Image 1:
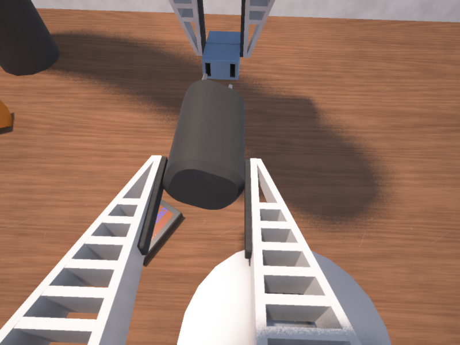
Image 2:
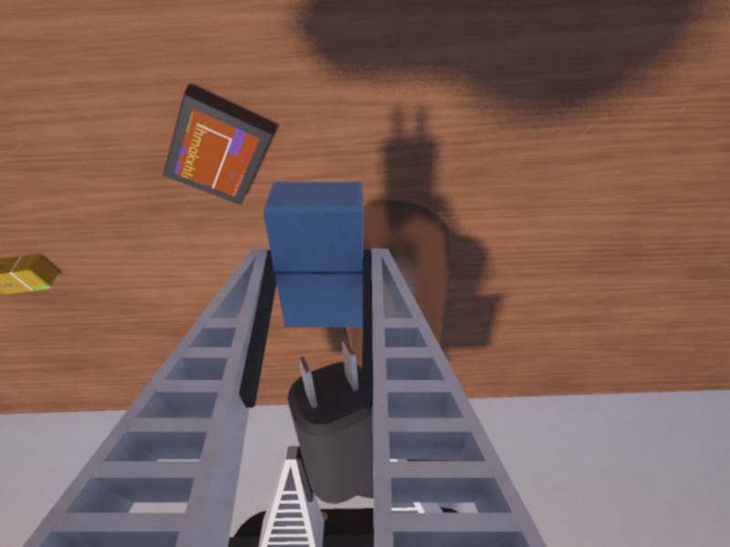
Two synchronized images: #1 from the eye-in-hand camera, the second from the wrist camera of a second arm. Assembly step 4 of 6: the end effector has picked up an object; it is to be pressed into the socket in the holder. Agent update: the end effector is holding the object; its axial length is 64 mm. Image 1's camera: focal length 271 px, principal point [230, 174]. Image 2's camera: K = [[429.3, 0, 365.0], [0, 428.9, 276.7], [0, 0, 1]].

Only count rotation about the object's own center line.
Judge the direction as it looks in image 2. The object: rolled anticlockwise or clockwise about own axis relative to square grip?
Anticlockwise

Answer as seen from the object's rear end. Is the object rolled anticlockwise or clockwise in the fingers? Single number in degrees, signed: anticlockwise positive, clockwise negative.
-24
